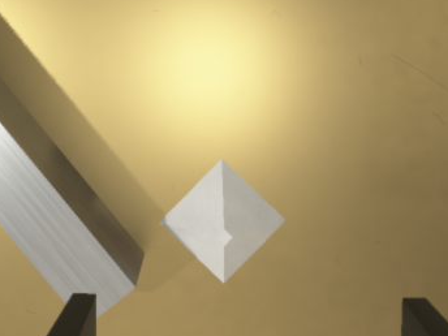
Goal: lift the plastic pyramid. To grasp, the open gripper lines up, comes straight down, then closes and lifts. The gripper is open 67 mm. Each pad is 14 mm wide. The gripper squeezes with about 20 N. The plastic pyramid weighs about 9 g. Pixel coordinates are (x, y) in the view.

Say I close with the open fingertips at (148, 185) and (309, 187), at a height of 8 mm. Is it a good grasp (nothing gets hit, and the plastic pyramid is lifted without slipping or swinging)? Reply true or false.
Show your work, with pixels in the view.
Way in: clear.
The fingers overlap it by 4 mm from their tips.
They meet a corner or a slope.
That's too steep for friction to hold.
Answer: false
